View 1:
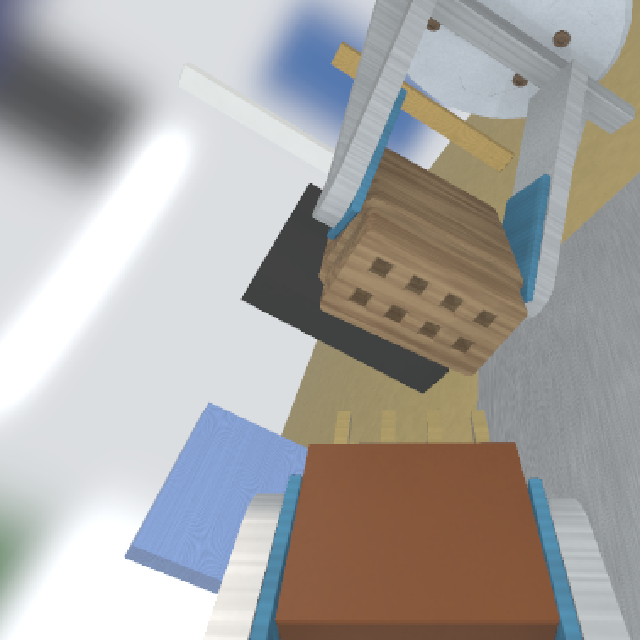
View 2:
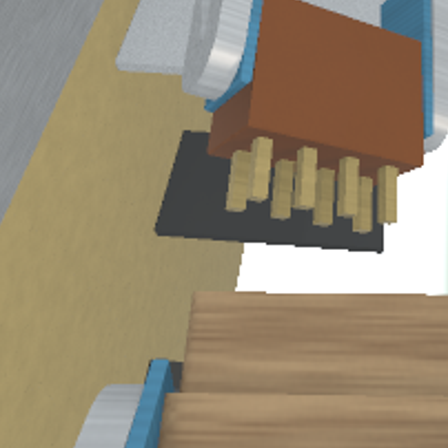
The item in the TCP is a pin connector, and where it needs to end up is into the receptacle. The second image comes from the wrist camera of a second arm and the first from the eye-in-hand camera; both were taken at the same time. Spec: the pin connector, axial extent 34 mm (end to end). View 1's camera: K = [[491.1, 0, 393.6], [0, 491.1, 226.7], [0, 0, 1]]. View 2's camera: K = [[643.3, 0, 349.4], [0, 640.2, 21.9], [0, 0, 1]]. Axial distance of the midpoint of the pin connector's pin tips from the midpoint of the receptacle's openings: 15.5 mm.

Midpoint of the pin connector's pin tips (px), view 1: [411, 431]
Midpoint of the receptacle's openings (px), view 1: [423, 310]
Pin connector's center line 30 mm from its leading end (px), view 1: [415, 619]
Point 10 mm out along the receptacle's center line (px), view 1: [426, 344]
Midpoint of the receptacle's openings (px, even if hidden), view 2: [347, 305]
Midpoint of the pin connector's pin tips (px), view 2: [313, 216]
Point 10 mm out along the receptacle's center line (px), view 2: [348, 227]
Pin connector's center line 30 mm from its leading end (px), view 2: [322, 53]
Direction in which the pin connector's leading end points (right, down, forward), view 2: [-0.03, 0.86, -0.50]
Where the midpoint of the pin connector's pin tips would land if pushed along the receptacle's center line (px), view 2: [309, 319]
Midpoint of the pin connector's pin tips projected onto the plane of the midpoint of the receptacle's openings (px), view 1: [409, 369]

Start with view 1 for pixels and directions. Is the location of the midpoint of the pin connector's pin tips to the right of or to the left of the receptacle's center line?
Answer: Left

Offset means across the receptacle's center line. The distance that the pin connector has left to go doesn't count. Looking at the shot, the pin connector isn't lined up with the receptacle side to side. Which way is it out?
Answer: Left

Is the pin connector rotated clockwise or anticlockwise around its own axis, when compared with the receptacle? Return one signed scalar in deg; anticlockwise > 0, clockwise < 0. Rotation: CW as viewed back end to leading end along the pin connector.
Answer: 32

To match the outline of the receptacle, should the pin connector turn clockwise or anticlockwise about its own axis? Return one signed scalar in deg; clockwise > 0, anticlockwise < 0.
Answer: 32

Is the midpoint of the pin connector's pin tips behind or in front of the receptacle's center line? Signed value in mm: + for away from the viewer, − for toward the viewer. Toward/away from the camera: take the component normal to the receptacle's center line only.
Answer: 15.8

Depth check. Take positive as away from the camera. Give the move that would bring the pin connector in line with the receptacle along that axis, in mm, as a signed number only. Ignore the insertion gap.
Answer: -15.8

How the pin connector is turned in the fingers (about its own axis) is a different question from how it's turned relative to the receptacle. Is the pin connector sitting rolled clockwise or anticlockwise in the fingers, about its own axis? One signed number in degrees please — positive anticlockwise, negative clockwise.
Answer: 0
